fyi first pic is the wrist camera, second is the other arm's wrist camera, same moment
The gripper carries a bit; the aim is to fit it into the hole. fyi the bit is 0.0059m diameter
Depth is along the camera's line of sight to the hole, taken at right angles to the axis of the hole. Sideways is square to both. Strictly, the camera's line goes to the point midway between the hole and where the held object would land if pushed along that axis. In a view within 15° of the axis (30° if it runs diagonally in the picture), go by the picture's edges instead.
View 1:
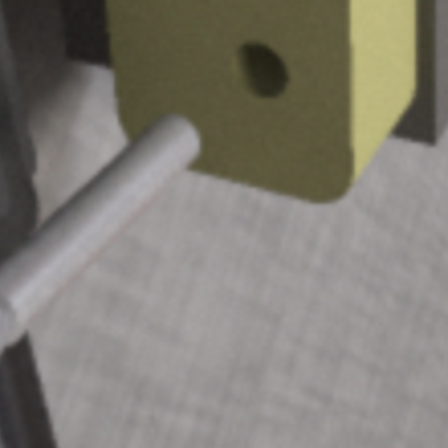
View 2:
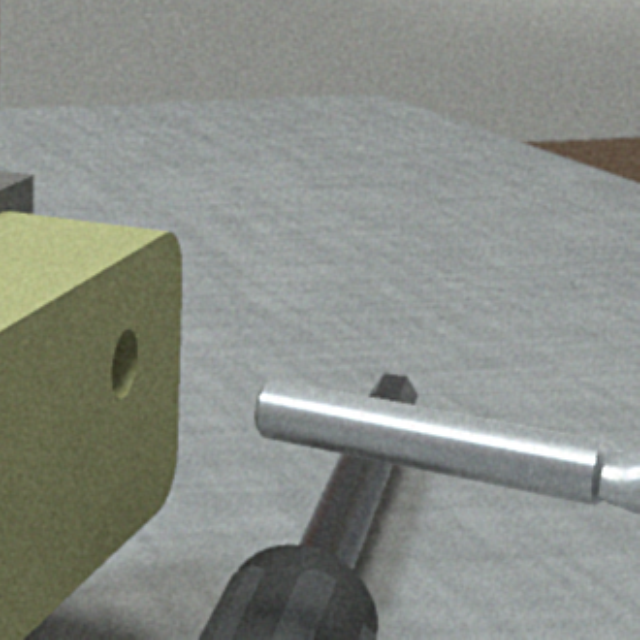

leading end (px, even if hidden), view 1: (178, 136)
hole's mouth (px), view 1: (259, 70)
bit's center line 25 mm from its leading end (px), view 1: (32, 276)
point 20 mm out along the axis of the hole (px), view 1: (168, 171)
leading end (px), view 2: (263, 407)
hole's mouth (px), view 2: (124, 363)
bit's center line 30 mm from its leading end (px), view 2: (590, 471)
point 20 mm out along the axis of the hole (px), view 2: (319, 396)
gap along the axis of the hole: 15 mm
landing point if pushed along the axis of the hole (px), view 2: (124, 382)
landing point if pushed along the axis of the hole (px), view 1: (243, 66)

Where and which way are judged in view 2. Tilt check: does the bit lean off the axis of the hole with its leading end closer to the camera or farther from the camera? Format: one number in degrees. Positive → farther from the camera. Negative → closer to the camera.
4

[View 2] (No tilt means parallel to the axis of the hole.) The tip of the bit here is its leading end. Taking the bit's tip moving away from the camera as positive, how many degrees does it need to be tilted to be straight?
-4°

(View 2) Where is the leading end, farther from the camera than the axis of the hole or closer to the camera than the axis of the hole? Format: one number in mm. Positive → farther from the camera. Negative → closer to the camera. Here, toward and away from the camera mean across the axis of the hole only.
1

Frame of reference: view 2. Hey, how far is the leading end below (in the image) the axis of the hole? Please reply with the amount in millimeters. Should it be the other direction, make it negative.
2

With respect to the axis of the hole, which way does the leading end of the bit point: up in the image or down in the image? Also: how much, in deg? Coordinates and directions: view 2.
up, 1 degree

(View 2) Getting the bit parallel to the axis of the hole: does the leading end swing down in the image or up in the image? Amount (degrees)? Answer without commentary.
down, 1 degree
